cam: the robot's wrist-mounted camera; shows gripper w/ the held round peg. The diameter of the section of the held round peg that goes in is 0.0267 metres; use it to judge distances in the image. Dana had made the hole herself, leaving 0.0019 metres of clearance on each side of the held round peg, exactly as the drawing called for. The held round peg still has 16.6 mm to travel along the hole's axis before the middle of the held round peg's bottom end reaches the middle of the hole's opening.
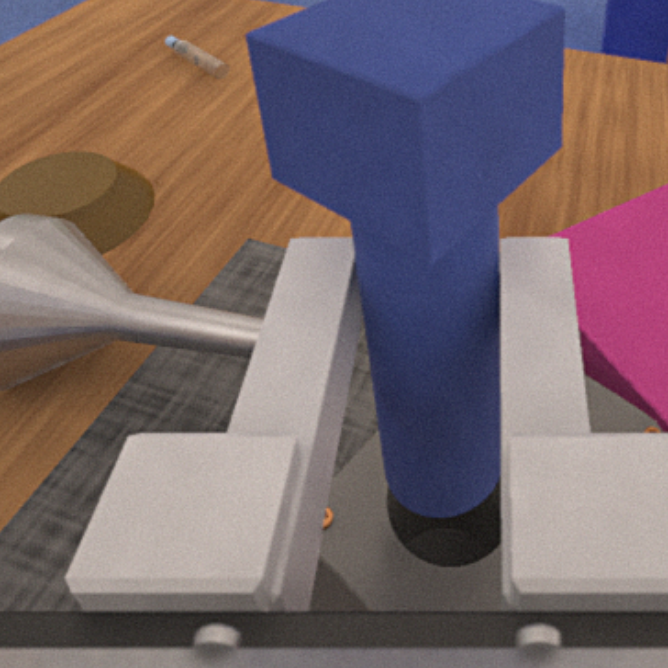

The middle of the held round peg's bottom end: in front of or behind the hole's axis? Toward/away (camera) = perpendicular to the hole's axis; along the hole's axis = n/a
In front
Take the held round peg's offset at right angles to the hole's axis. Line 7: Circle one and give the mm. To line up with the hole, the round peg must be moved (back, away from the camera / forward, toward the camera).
Back, away from the camera, 1.5 mm
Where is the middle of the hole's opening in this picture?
(452, 494)
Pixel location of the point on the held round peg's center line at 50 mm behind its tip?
(430, 282)
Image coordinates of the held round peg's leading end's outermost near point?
(438, 517)
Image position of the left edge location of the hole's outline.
(387, 489)
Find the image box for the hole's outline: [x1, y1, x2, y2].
[386, 432, 516, 567]
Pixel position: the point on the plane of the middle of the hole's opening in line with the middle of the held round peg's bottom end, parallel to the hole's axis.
(440, 500)
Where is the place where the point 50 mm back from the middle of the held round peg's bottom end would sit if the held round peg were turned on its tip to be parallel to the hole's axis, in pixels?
(457, 285)
